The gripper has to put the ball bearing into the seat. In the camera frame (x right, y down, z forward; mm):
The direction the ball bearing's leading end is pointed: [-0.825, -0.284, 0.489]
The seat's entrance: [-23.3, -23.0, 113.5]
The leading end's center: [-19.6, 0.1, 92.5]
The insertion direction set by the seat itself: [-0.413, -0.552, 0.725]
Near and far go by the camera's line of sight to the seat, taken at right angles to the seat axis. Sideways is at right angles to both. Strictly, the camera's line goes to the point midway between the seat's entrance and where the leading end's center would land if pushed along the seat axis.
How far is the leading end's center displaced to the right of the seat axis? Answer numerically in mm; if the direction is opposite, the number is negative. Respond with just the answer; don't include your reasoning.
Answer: -10.5
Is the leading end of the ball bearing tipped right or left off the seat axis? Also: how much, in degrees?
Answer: Left, 31°
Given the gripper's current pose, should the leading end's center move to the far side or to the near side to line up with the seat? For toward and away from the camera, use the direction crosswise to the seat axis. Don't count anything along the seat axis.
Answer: Near side
